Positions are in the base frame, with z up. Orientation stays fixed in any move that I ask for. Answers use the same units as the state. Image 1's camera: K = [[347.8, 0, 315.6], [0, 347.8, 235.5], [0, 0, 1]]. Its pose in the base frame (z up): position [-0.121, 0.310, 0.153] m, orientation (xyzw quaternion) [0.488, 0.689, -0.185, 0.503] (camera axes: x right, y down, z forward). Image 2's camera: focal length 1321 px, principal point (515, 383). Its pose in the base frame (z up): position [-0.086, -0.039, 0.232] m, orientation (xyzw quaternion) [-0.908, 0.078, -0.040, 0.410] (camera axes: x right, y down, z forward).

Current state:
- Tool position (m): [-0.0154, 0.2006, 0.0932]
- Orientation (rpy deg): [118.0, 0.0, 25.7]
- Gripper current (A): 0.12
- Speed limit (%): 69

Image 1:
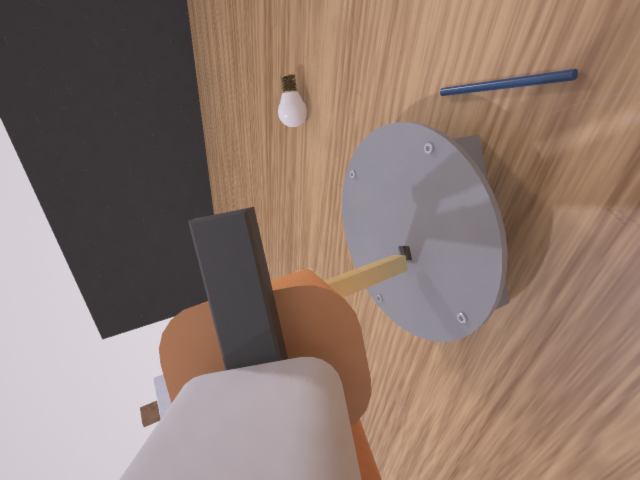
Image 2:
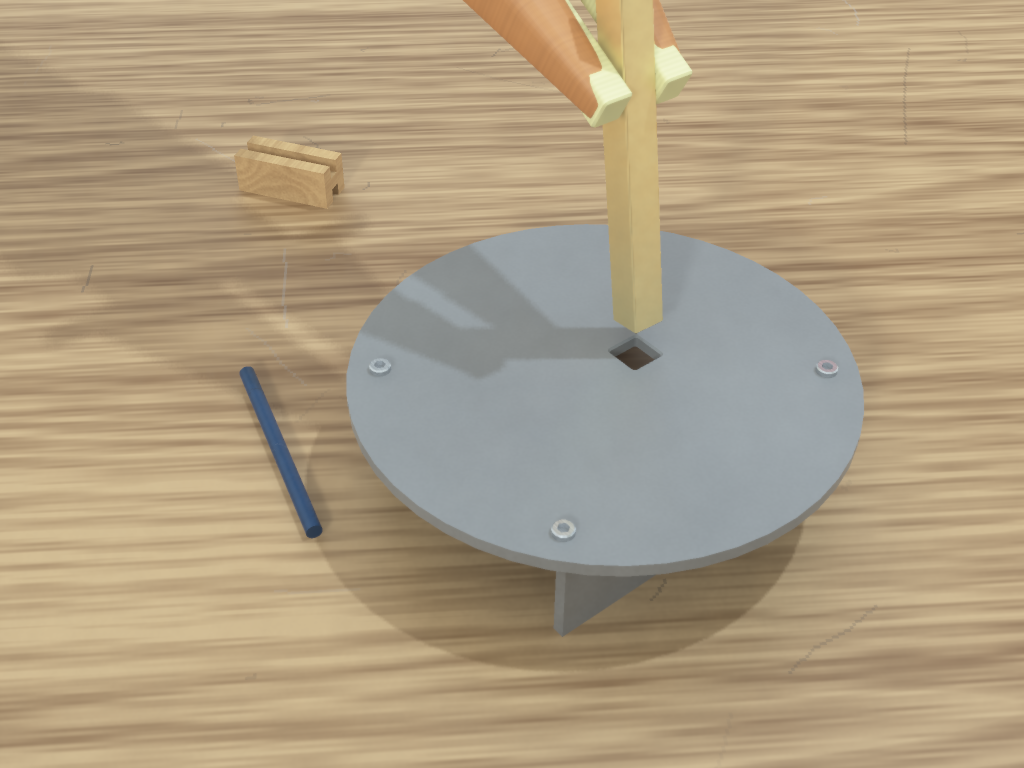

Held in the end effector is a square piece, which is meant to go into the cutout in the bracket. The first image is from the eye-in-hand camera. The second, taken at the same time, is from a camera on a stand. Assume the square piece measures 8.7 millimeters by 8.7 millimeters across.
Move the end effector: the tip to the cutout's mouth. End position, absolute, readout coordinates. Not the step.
[-0.0166, 0.1965, 0.0870]

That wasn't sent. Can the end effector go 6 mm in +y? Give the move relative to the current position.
[0.0000, 0.0060, 0.0000]
